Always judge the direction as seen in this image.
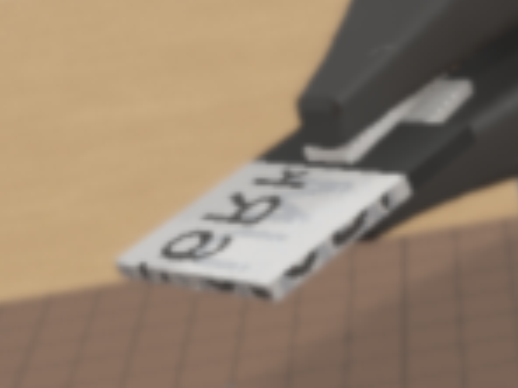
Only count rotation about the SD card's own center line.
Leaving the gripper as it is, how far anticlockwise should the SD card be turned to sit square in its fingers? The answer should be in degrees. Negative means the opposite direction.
-5

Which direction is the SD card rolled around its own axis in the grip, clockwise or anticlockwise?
anticlockwise
